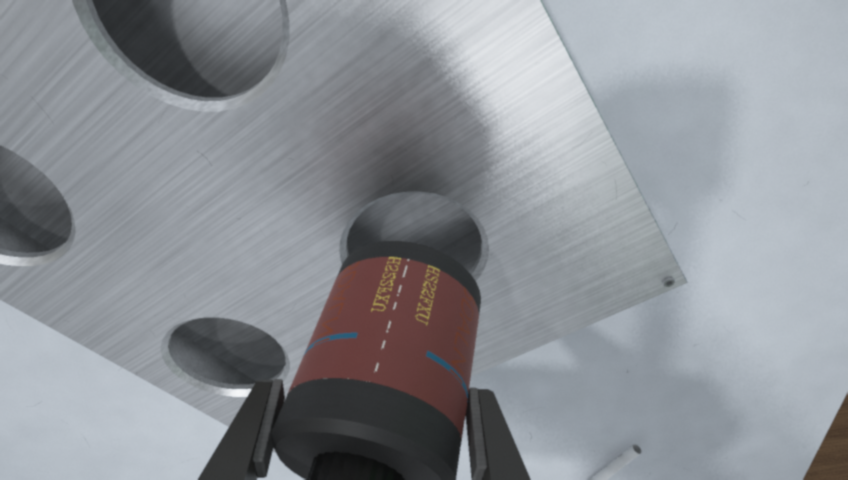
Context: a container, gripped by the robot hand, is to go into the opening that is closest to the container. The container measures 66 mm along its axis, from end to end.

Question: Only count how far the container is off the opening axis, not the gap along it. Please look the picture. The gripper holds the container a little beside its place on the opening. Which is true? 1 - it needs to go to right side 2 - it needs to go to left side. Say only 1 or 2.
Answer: 1

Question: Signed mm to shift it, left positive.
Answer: -1.2 mm

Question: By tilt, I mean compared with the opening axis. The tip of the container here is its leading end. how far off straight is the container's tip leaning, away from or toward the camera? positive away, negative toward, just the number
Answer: -7°

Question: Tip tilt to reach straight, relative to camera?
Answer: 7° away from the camera.

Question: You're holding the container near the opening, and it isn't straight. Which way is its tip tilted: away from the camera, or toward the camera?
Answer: toward

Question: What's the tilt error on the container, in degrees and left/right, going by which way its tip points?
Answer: 12° right

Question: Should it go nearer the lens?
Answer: No

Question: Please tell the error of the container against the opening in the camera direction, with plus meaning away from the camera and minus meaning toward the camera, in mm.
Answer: -2.3 mm
